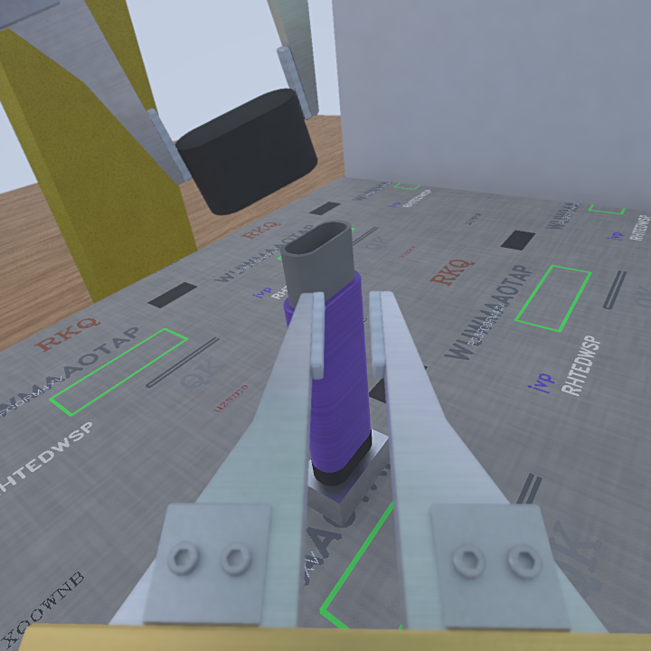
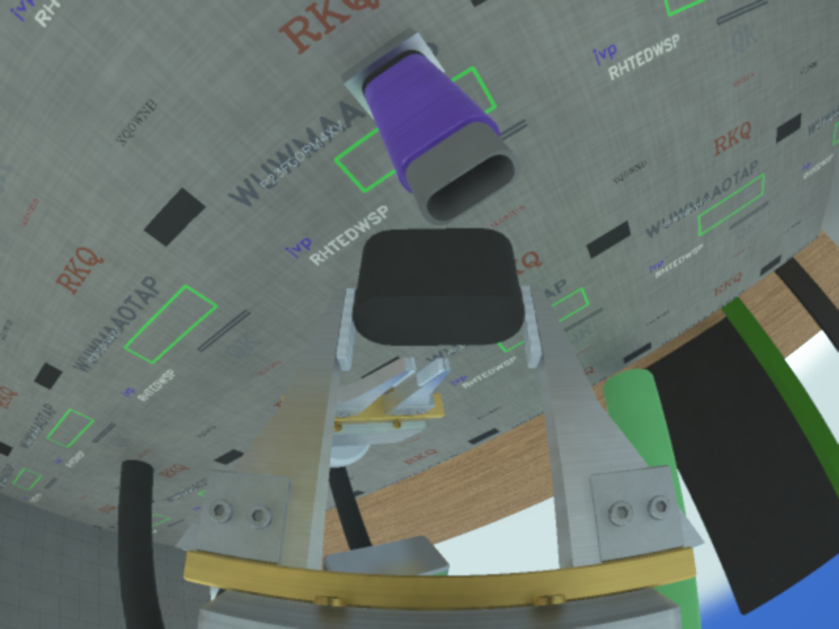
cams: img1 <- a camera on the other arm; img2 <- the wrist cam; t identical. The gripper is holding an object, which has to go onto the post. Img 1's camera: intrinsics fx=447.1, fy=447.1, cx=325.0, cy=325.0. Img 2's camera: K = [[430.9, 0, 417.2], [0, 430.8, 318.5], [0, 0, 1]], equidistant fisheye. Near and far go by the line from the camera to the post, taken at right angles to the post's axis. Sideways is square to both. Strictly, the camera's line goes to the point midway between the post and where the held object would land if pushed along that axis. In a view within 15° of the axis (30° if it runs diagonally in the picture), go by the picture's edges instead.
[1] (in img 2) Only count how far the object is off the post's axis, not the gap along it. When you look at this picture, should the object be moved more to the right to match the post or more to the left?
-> right
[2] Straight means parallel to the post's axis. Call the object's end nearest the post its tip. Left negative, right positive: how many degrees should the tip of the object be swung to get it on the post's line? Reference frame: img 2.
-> -15°
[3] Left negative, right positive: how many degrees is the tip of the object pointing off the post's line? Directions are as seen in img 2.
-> 15°
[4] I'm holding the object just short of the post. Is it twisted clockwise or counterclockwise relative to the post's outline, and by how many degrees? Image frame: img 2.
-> Clockwise, 30 degrees.
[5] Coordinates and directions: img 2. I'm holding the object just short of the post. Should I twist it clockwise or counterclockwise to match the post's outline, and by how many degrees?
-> Counterclockwise, 30 degrees.
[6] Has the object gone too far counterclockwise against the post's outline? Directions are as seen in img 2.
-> No
